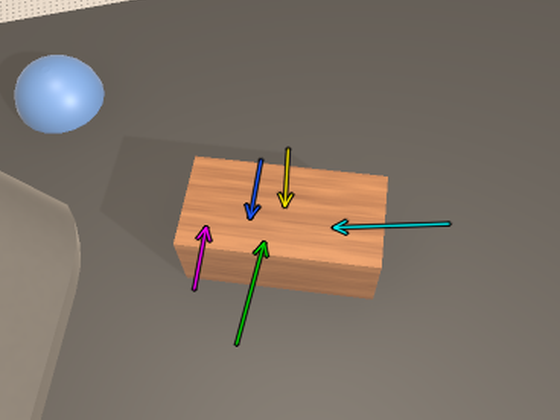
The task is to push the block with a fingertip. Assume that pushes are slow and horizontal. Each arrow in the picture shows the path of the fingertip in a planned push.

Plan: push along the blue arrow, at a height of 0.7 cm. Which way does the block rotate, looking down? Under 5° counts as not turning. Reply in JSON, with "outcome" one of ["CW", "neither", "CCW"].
{"outcome": "CCW"}

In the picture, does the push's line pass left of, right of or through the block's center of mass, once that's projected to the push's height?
Left of it

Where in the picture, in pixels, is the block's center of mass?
(284, 228)

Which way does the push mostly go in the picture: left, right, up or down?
down
